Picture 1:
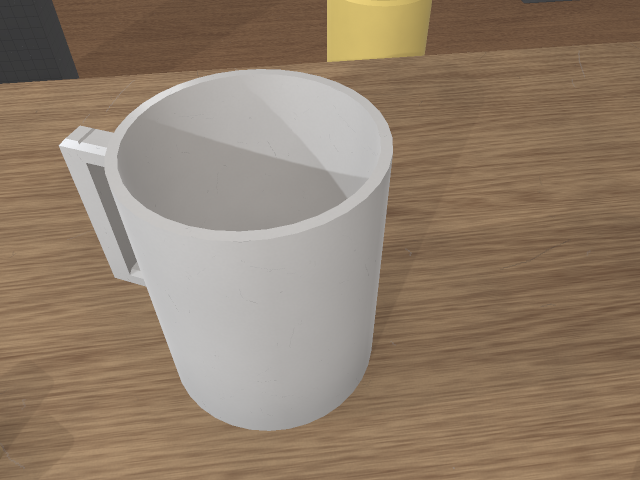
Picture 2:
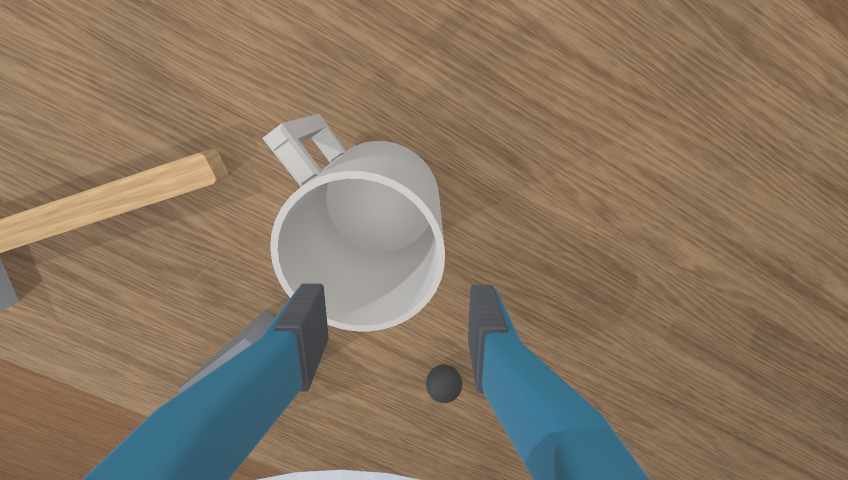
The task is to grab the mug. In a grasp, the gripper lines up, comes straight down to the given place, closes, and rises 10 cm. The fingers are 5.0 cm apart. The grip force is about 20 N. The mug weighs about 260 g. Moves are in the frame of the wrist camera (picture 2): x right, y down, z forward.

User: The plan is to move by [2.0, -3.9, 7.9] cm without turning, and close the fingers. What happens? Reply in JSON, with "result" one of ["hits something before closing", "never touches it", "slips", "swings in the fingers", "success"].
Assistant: {"result": "success"}

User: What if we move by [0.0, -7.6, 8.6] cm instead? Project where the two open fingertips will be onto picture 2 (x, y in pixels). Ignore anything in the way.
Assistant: [363, 149] and [452, 150]

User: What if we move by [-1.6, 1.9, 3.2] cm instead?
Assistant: [307, 343] and [423, 344]

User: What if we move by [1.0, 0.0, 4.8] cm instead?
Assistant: [372, 294] and [478, 294]
